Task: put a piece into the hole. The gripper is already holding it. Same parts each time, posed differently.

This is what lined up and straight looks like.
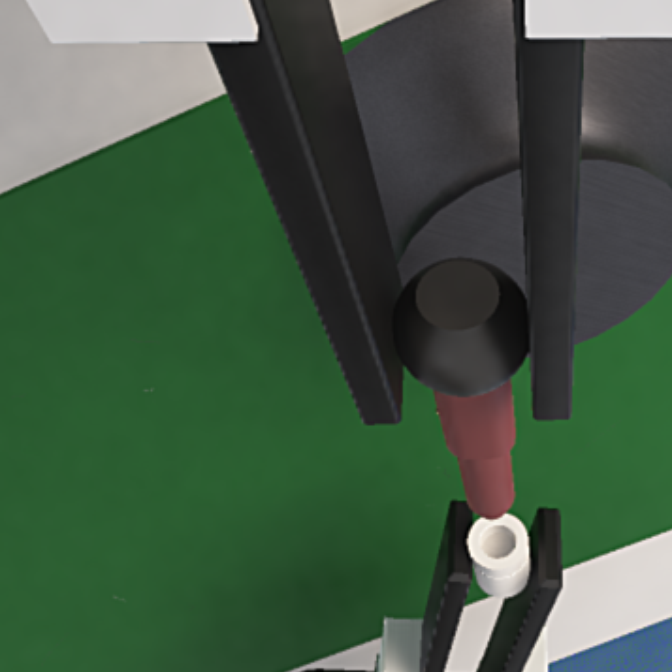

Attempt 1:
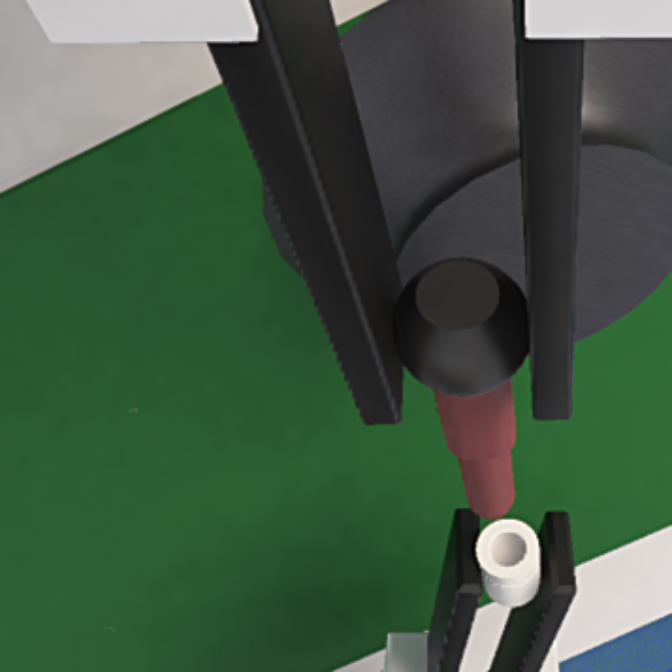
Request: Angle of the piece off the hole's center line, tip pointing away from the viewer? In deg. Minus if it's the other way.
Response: 0.0
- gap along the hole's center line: 15 mm
